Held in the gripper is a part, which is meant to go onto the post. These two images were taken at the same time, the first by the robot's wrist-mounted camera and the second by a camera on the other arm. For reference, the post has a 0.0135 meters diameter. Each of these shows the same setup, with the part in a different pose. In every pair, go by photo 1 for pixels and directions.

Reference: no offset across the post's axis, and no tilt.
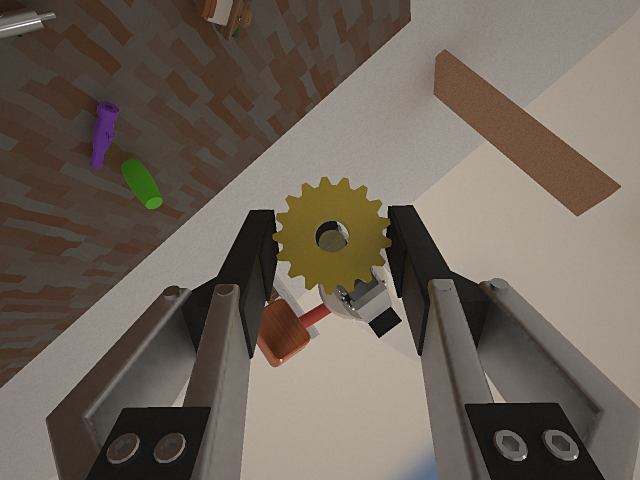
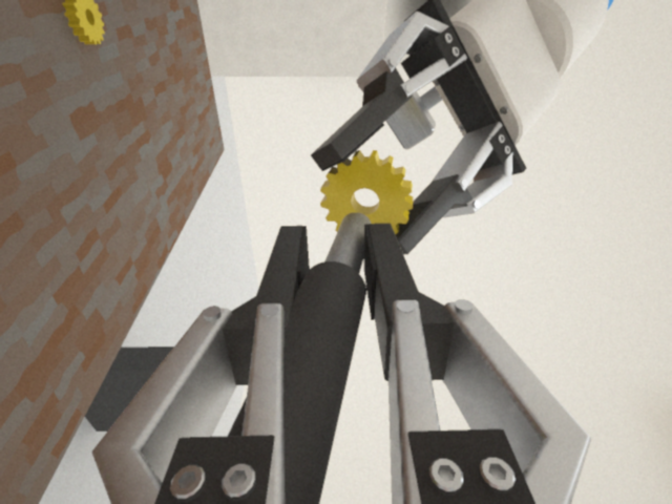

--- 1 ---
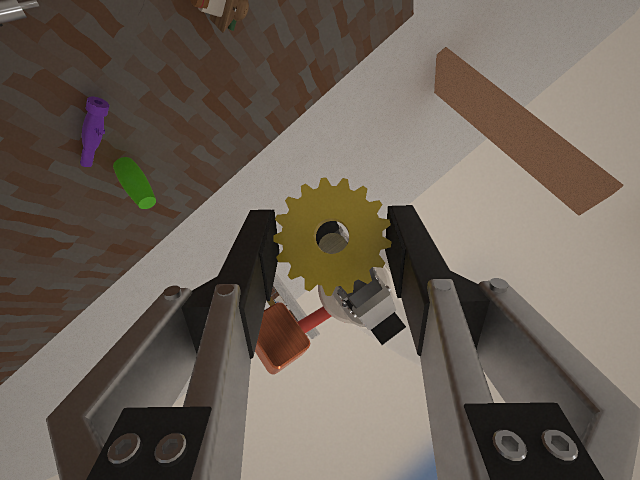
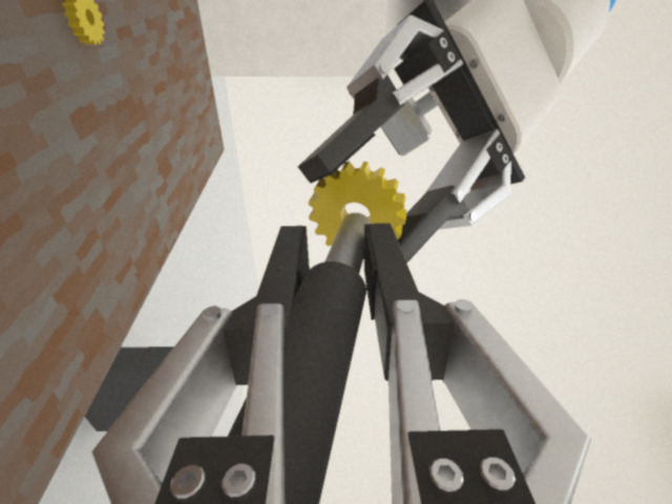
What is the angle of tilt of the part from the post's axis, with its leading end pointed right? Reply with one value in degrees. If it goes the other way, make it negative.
2.0
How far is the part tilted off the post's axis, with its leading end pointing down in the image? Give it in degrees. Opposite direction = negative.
-2.7

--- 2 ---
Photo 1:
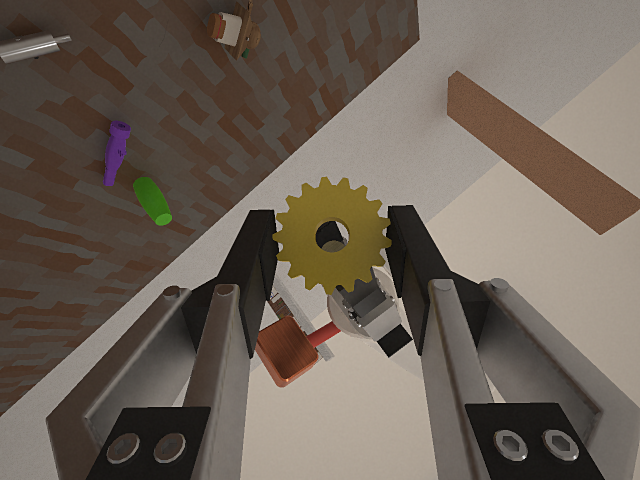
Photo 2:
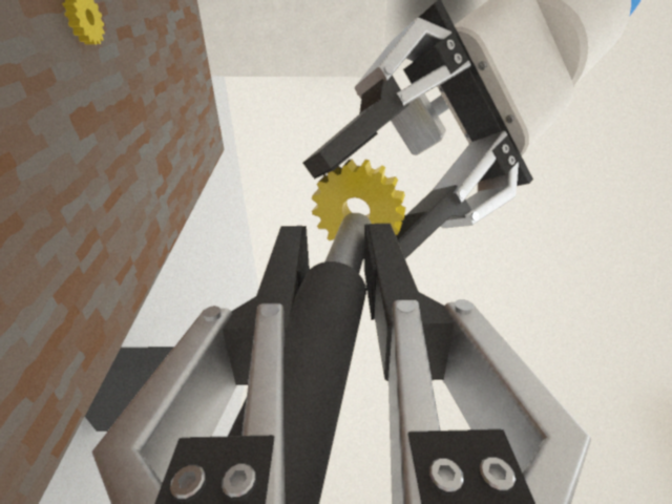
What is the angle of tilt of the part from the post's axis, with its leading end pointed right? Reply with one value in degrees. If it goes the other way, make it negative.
-2.5
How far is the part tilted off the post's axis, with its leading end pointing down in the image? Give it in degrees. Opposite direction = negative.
-3.3

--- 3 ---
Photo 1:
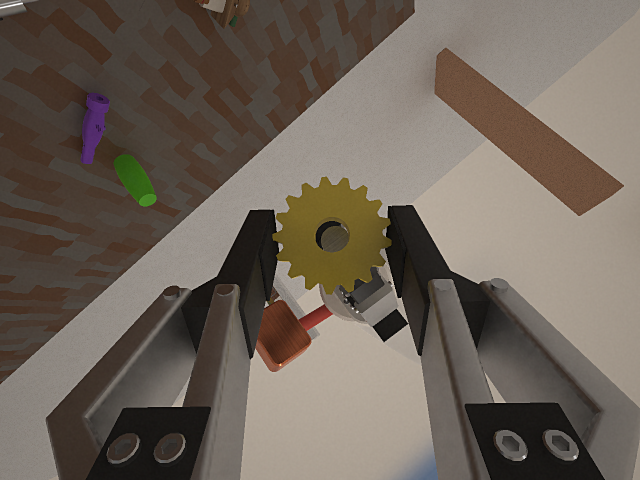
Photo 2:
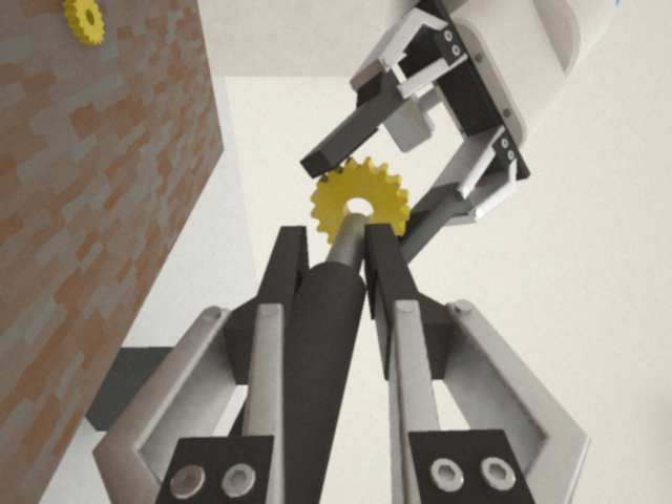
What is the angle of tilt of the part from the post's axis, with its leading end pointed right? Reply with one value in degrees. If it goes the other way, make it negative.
-0.2
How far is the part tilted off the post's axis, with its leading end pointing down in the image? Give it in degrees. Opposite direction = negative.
0.1

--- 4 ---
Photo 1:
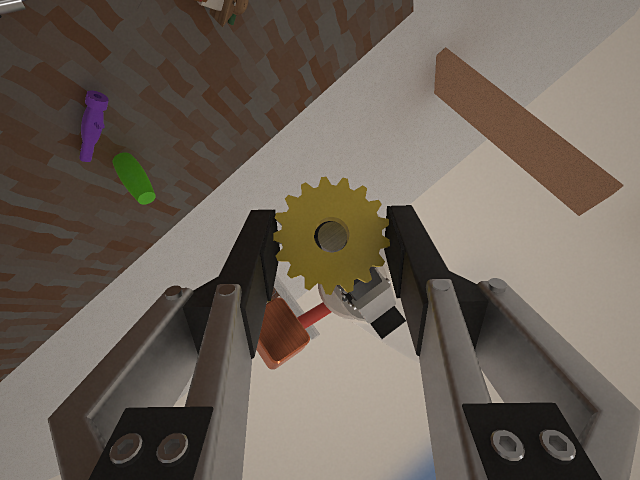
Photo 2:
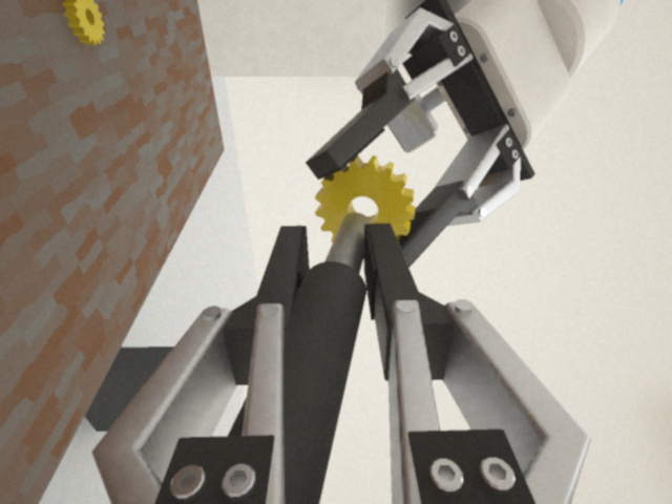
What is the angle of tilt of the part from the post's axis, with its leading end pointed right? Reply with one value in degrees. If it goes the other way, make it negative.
-2.4
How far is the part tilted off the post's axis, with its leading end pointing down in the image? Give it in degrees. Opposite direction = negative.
0.1

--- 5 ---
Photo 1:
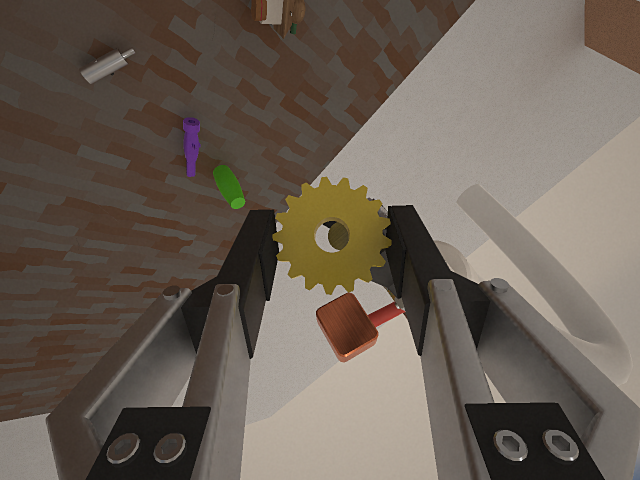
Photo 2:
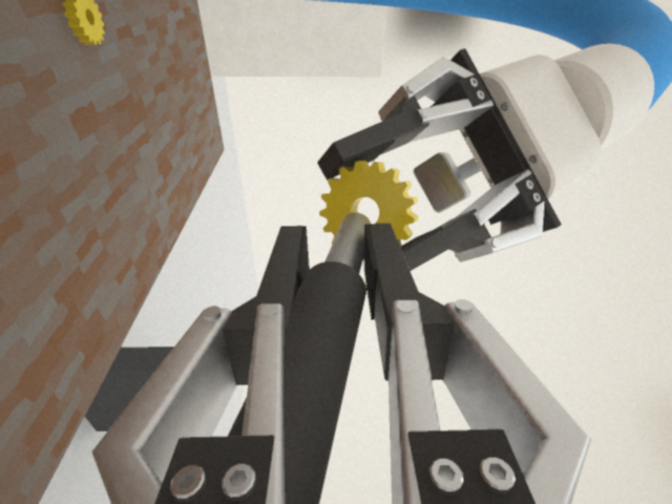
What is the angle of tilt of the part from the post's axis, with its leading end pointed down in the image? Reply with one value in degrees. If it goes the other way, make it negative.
6.2
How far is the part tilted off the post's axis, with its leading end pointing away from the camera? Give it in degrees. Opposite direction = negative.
19.7
